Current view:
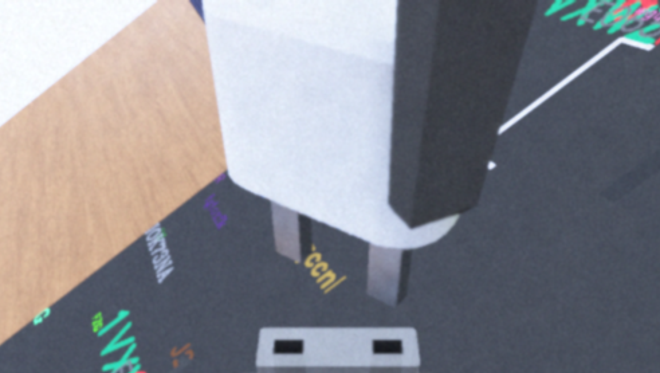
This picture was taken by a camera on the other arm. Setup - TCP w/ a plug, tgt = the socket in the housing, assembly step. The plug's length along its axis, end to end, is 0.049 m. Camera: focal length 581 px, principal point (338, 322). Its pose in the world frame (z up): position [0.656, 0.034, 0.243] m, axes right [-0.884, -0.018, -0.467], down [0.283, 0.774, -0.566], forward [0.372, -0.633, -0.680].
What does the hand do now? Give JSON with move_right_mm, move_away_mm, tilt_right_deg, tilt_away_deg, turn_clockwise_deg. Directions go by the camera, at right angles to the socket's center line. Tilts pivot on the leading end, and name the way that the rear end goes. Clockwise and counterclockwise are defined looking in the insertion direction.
{"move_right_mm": -0.2, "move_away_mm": 0.1, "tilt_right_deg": 0, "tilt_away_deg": 0, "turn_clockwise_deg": -35}

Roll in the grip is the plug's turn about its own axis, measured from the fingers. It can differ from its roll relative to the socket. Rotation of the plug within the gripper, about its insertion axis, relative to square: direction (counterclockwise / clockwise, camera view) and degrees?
counterclockwise, 28°

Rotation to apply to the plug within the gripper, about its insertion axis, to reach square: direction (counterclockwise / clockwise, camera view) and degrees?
clockwise, 28°

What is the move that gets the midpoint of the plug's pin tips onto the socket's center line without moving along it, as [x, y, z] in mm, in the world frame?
[0.1, -0.1, 0.1]

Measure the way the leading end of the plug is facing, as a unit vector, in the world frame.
[0.46, 0.08, -0.88]

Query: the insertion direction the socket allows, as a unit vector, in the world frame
[0.46, 0.08, -0.88]

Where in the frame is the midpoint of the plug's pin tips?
(338, 274)

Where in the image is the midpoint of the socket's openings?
(338, 346)

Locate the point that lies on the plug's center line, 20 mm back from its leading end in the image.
(338, 186)

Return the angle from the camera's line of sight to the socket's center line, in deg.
41

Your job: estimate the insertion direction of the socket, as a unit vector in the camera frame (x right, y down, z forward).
[0.00, 0.69, 0.72]

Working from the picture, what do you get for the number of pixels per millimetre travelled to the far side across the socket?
3.4

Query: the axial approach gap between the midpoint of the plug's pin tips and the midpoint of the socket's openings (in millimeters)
21.4

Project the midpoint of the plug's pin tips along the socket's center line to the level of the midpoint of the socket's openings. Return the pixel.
(338, 346)
